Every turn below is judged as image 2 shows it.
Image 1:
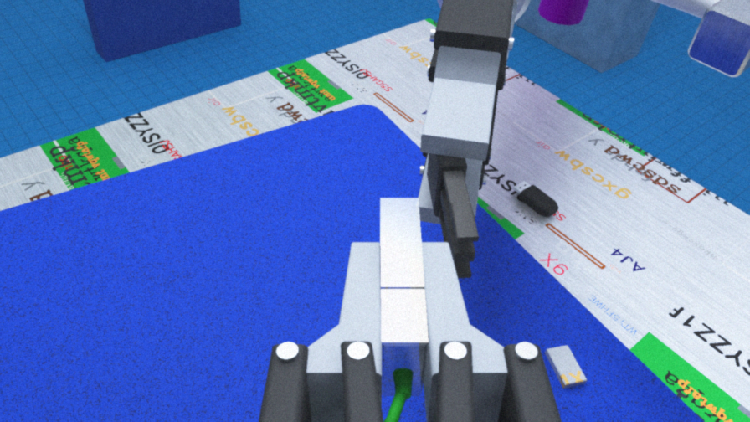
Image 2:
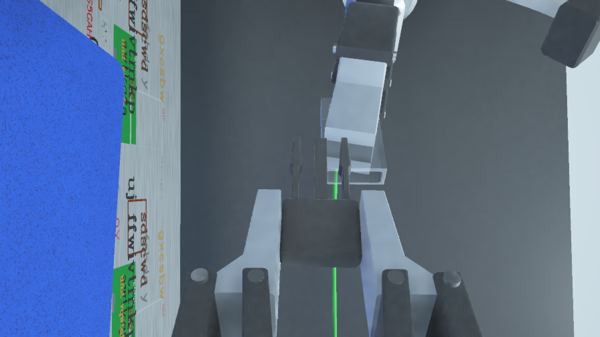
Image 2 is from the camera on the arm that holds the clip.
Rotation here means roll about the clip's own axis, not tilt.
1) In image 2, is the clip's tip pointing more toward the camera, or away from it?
Away
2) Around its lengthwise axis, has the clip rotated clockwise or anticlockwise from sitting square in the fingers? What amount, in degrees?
0 degrees
